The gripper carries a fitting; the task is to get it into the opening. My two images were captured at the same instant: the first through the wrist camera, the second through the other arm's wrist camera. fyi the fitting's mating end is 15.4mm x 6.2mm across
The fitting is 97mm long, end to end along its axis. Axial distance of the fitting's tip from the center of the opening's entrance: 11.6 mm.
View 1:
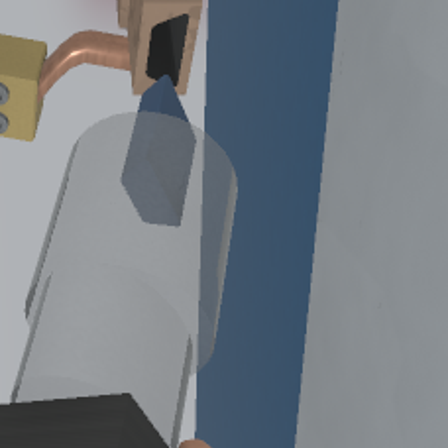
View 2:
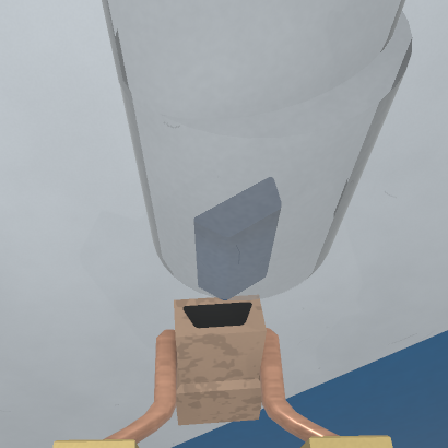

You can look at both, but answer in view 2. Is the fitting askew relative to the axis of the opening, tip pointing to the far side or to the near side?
Far side

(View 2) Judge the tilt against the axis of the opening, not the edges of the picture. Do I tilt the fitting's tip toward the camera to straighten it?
Yes.

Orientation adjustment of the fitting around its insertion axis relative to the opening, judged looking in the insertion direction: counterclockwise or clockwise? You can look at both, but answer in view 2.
clockwise

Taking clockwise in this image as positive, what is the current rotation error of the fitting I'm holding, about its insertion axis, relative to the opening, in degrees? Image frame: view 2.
-29°

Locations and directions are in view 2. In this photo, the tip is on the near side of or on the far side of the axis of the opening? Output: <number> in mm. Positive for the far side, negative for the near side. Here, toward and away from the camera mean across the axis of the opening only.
0.4

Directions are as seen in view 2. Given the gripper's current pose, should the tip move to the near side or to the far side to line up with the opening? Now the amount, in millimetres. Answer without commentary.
Near side, 0.4 mm
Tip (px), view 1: x=167, y=111
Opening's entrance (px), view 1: x=165, y=51
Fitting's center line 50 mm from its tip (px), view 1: x=118, y=331
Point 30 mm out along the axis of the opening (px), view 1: x=180, y=172
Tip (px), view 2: x=237, y=278
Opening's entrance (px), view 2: x=218, y=315
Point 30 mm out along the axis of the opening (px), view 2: x=221, y=204
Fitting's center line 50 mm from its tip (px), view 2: x=261, y=32
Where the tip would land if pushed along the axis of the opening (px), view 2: x=234, y=314
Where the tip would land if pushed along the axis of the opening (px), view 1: x=162, y=68

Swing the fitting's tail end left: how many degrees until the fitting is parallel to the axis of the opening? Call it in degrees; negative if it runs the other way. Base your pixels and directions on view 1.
-13

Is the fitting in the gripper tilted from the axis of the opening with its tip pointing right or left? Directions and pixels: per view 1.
Right

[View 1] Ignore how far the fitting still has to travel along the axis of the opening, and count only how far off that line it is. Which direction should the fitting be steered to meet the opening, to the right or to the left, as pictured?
It should be steered to the right.
